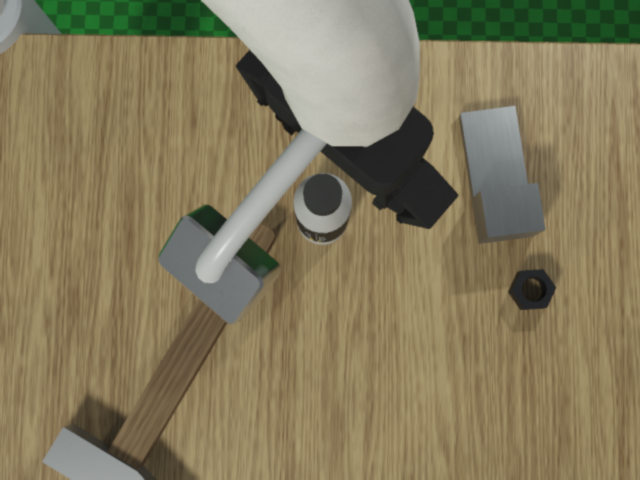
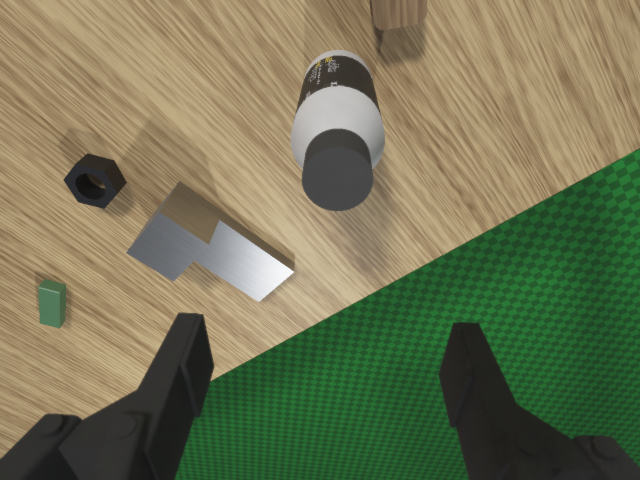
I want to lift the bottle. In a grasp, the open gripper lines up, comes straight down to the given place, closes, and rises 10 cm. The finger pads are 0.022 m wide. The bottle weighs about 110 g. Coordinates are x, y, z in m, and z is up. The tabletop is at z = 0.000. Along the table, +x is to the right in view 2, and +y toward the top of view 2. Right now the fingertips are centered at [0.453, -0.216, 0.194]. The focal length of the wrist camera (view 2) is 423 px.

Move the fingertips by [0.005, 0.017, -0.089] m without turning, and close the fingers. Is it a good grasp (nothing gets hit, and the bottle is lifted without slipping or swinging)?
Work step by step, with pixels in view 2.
Open fingertips: [266, 156] and [421, 160]
Their height above the table: 0.106 m
Way in: clear.
The fingers overlap it by 0.021 m from their tips.
Width at the pads: 0.027 m
Once gripped, the pads press on it head-on.
Weight: about 110 g
Center of mass: [337, 117], 0.000 m horizontally from the middle of where it's gripped
The pads can hold that.
Answer: Yes.

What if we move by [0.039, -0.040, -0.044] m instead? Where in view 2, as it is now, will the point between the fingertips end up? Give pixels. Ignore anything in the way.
[420, 329]

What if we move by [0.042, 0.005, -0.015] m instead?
[464, 299]
